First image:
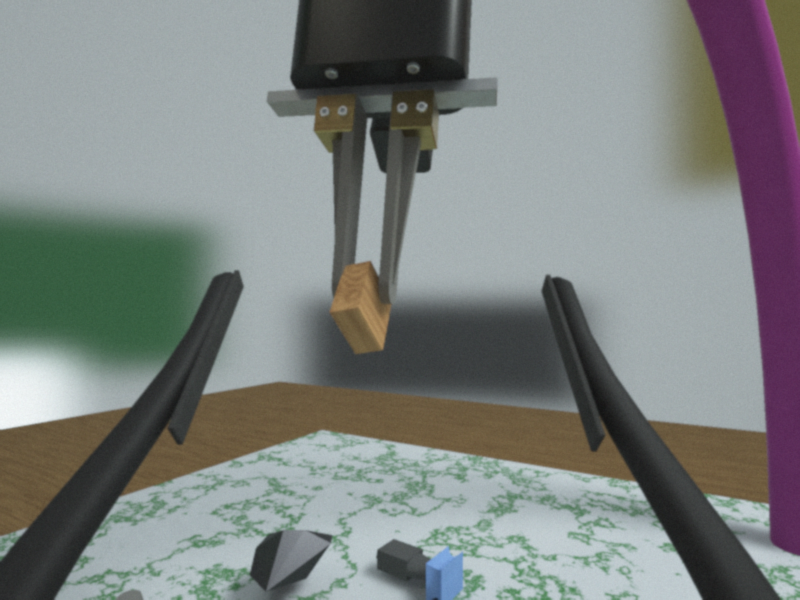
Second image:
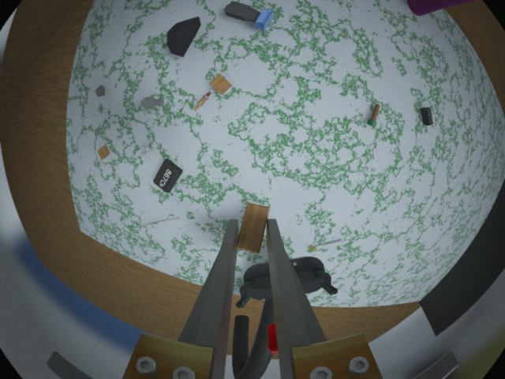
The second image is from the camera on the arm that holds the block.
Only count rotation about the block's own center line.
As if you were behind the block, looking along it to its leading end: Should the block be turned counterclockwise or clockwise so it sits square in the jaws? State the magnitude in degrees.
counterclockwise, 13.5°
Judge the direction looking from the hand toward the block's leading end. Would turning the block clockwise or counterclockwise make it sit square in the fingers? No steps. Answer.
counterclockwise
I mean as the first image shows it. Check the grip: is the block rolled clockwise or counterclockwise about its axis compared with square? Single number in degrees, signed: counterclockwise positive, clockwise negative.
13.5
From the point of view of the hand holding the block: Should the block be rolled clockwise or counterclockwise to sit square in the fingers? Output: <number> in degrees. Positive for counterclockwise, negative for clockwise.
13.5
